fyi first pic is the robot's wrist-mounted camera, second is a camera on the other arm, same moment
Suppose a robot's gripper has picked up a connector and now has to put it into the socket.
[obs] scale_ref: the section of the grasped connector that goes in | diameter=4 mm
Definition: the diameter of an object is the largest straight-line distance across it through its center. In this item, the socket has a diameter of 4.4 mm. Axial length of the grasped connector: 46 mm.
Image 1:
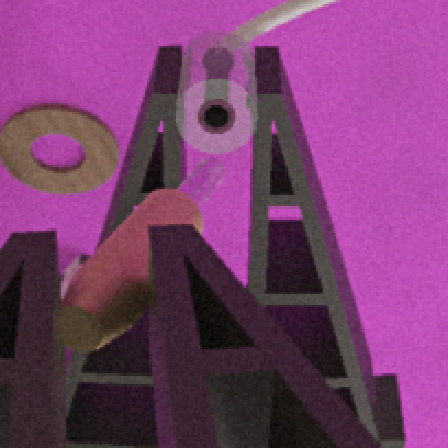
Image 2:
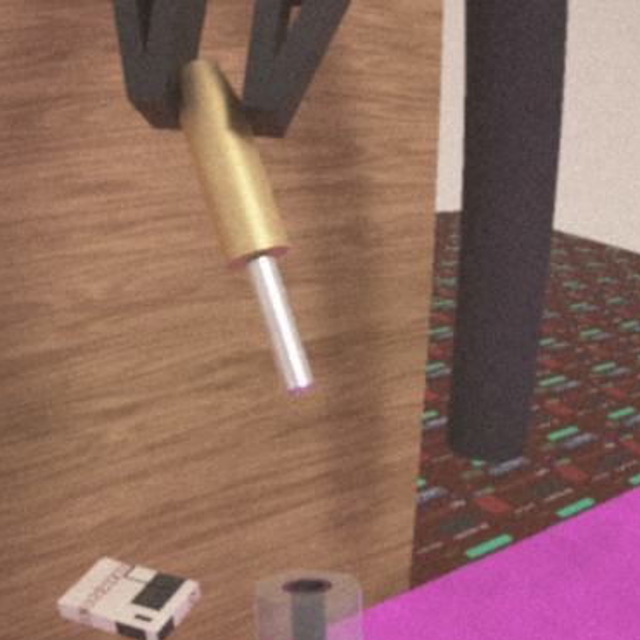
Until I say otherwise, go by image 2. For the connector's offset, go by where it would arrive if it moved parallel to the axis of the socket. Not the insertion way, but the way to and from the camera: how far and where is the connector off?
3.0 mm too far from the camera
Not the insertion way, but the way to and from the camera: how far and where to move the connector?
3.0 mm closer to the camera
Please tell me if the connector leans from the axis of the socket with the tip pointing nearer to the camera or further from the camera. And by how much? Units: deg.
nearer, 6°
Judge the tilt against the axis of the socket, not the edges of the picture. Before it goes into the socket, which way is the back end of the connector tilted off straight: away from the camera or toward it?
The back end is tilted 6° away from the camera.
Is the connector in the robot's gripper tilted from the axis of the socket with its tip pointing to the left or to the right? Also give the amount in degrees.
right, 16°
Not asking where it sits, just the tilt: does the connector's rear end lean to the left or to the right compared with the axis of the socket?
left
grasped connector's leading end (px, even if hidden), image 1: (213, 169)
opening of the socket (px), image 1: (216, 116)
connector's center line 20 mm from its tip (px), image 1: (166, 225)
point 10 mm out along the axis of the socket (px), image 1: (215, 143)
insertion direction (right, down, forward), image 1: [0.12, -0.33, 0.94]
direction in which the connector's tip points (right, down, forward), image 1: [0.39, -0.22, 0.90]
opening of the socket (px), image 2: (307, 586)
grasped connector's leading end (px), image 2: (300, 391)
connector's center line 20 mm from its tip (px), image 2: (253, 243)
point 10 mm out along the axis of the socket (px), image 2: (304, 509)
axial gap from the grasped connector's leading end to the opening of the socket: 24.4 mm
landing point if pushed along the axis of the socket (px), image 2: (306, 579)
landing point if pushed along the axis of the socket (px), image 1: (216, 100)
